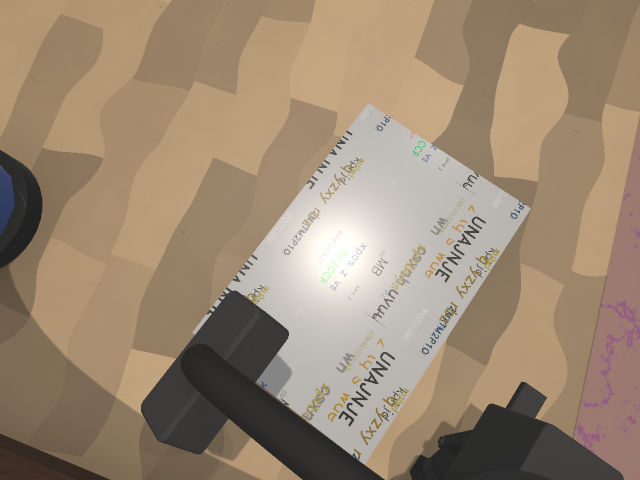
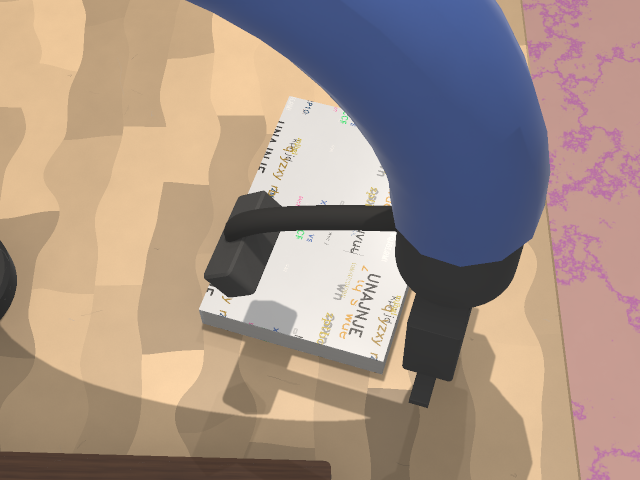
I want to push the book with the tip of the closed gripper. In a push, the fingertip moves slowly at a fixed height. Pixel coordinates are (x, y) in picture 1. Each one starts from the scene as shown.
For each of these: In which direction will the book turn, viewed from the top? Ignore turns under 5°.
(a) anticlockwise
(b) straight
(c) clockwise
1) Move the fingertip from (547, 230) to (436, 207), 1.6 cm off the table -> a
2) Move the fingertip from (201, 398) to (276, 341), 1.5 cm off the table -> b
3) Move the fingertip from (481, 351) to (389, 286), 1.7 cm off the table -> b
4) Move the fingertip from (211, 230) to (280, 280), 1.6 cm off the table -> a
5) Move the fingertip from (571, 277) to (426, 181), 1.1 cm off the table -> a
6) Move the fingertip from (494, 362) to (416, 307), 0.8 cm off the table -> b
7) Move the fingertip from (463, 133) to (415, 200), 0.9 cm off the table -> b
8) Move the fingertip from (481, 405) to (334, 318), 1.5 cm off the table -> c
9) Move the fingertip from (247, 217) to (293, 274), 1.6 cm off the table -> a
